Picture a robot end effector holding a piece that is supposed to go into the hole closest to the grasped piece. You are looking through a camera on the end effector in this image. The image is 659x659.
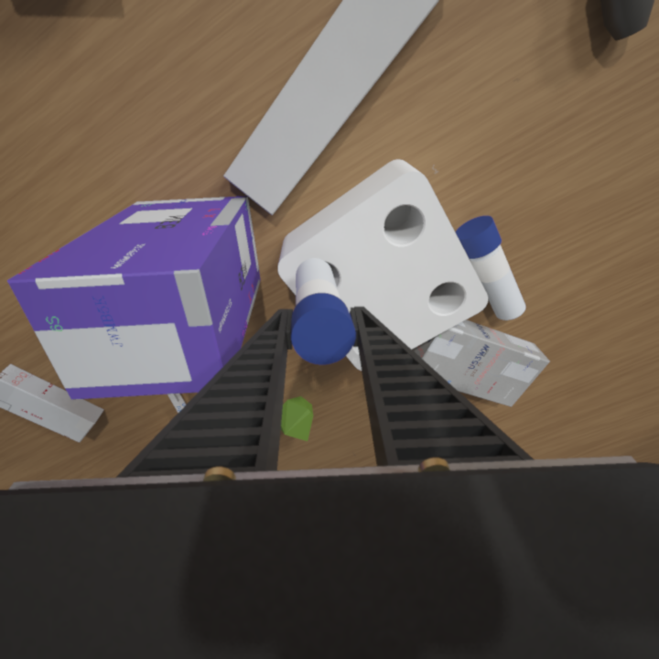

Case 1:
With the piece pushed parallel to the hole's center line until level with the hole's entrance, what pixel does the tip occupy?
[313, 267]
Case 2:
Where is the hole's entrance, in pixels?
[321, 279]
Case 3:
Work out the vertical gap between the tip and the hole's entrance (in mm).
8.7
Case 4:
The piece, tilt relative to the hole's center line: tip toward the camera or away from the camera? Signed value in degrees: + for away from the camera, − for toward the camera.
5
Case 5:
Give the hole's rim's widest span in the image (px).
37
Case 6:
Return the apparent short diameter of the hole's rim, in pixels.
34
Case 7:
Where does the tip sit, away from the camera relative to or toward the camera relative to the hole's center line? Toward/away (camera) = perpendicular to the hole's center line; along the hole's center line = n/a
Toward
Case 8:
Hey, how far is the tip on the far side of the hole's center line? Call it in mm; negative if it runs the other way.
-6.0
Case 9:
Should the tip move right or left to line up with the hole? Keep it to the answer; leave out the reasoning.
Right
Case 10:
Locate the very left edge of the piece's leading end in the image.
[297, 276]
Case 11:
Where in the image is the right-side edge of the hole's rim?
[339, 279]
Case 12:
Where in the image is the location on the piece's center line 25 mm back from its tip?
[317, 296]
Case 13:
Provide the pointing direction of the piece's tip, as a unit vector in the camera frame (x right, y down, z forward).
[-0.09, -0.43, 0.90]
